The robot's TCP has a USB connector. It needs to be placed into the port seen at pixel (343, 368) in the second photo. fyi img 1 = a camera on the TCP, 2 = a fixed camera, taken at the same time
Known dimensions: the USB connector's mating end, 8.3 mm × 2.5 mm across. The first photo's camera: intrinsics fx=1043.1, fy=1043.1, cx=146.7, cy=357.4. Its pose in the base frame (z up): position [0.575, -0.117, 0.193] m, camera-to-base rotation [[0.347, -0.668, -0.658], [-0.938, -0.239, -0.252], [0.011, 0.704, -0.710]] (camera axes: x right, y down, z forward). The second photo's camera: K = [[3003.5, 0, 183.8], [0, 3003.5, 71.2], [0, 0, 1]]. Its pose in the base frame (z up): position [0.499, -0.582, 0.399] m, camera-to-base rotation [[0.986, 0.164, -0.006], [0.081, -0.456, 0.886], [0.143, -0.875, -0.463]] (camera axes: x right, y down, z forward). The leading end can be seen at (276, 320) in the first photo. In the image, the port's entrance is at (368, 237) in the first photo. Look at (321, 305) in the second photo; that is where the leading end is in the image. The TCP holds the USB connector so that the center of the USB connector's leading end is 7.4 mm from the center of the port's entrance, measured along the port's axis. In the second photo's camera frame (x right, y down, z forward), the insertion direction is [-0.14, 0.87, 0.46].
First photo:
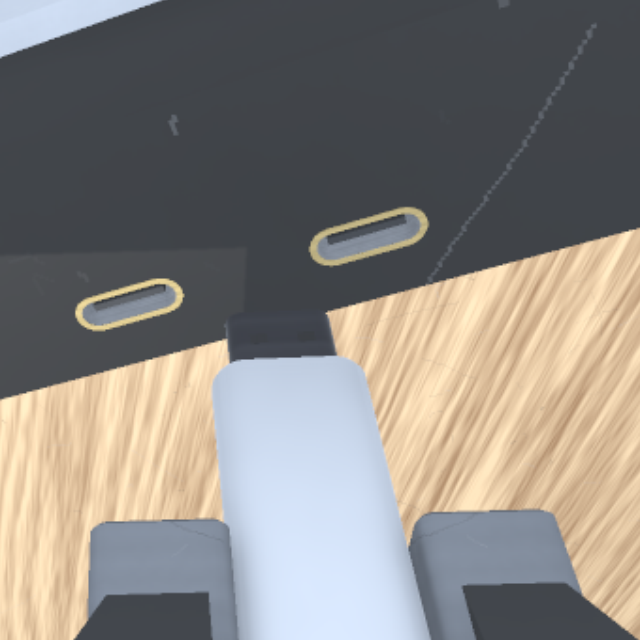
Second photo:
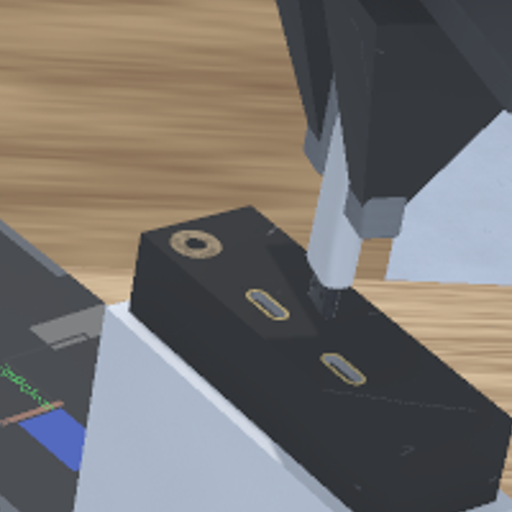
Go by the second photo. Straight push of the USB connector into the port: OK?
No. Roll the USB connector 18° counterclockwise, as seen from its rear end. Shift the USB connector 5.7 mm right and 6.4 mm towards the camera. Then slide it straight in.
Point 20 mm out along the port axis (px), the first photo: (414, 415)
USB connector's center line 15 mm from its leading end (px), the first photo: (300, 464)
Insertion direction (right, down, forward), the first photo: [-0.01, -0.70, 0.71]
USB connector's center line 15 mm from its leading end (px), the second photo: (337, 231)
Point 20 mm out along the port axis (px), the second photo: (363, 268)
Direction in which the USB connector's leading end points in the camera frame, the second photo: [-0.16, 0.87, 0.47]
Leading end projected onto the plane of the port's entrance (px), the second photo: (314, 342)
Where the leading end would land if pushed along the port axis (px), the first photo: (268, 261)
